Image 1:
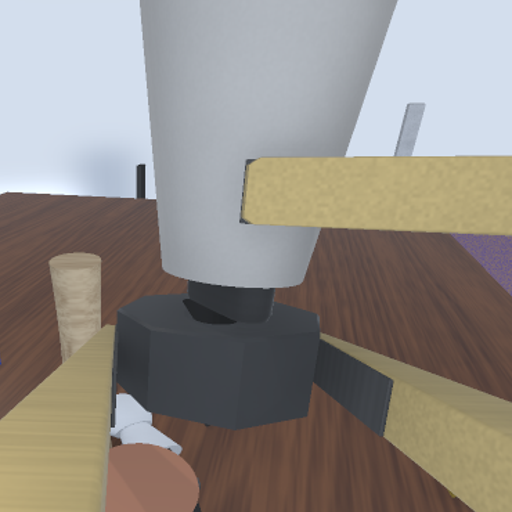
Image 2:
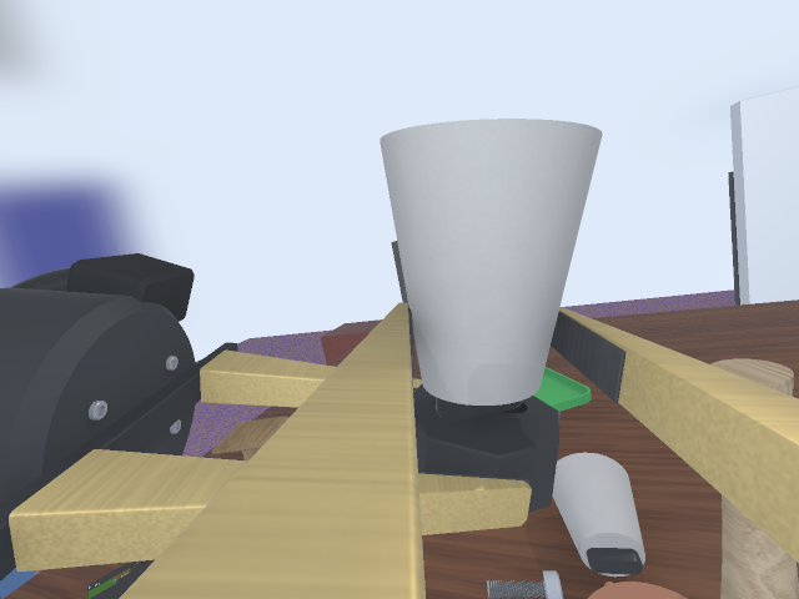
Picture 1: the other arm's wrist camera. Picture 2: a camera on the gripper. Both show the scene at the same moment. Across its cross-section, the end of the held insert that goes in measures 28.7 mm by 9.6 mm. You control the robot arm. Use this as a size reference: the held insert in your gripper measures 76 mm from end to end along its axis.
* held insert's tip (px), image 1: [224, 307]
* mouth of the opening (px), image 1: [207, 309]
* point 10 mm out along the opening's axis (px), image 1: [210, 269]
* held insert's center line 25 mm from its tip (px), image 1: [236, 200]
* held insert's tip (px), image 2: [479, 407]
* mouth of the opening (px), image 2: [480, 404]
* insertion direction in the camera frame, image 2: [-0.03, 0.98, 0.21]
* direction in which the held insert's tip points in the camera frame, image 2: [0.01, 0.98, 0.21]
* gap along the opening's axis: 1 mm
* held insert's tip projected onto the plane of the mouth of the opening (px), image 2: [479, 410]
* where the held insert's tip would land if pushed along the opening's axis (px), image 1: [224, 311]

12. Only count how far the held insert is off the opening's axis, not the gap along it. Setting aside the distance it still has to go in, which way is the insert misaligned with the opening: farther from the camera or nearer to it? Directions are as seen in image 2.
Nearer

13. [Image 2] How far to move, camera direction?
4 mm away from the camera.

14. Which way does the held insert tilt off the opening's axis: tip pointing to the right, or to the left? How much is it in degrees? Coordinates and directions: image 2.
right, 2°

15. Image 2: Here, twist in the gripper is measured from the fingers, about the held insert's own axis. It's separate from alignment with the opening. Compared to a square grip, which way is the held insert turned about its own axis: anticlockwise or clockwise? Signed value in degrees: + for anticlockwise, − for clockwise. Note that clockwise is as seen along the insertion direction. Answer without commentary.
20

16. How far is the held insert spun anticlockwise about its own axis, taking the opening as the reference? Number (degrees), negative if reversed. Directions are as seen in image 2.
20

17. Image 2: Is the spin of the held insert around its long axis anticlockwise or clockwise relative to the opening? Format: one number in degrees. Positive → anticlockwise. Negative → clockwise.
20

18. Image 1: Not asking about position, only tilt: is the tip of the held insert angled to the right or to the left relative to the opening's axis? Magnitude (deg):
left, 1°

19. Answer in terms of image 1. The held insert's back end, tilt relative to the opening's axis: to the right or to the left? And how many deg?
right, 1°
